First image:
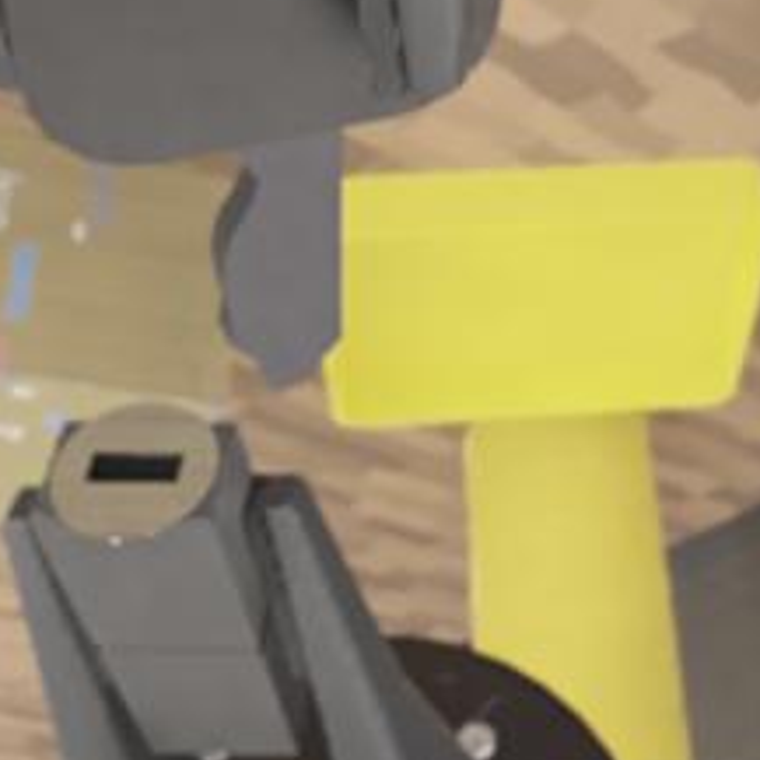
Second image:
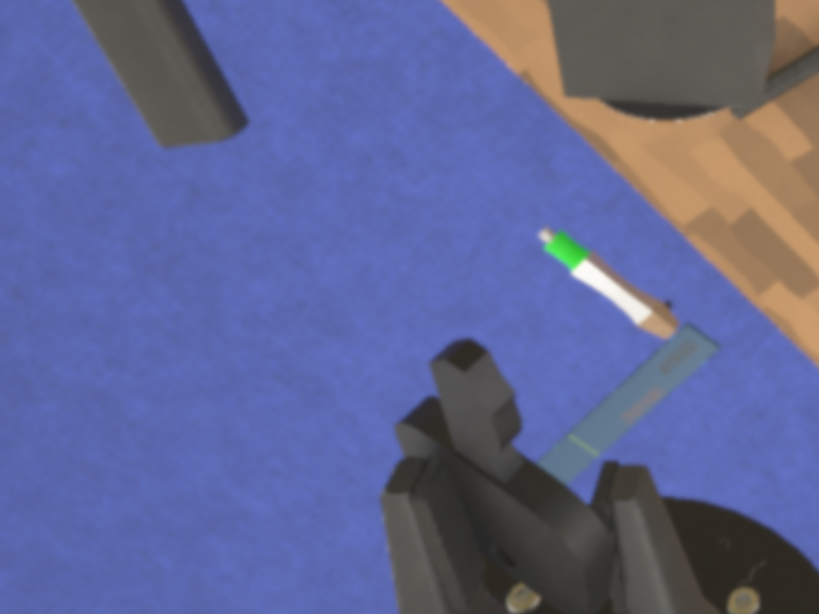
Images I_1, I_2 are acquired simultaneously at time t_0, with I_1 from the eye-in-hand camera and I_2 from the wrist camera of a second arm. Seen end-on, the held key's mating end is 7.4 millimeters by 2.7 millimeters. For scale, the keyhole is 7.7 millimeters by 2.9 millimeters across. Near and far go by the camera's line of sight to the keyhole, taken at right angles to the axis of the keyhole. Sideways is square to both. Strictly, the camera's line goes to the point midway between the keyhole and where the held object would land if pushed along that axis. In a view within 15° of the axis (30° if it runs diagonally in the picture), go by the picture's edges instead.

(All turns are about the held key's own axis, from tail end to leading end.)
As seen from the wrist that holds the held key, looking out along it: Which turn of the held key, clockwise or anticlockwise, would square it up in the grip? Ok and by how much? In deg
clockwise, 29 deg
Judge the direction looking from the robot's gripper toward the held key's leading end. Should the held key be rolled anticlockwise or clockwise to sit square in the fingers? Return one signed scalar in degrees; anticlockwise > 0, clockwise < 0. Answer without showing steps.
-29
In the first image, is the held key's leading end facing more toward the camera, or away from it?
away
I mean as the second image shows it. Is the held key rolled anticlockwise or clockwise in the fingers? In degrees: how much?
clockwise, 29 deg
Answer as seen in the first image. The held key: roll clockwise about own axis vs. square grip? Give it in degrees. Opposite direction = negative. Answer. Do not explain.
-29
